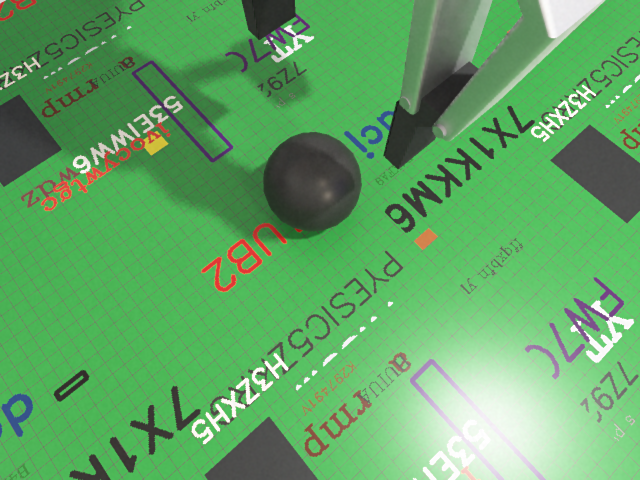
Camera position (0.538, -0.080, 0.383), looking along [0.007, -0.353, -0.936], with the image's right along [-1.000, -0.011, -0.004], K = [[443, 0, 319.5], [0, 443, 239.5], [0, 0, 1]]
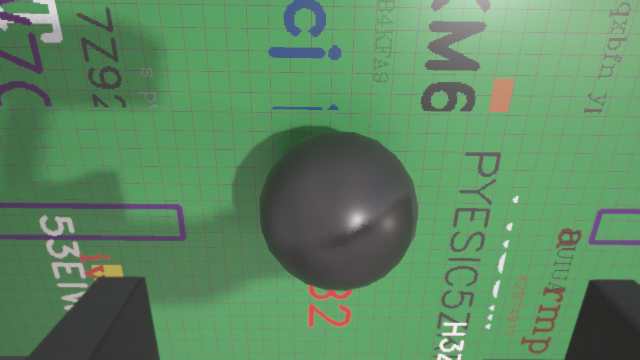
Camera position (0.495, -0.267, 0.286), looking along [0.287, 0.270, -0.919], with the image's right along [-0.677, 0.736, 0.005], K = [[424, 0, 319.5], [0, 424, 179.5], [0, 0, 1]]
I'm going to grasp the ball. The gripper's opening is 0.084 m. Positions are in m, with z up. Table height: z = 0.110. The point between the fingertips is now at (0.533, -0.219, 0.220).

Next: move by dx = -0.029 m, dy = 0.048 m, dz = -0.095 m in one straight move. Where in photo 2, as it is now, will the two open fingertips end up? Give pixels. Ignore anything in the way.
(371, 184) and (571, 185)

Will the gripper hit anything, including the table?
Yes.
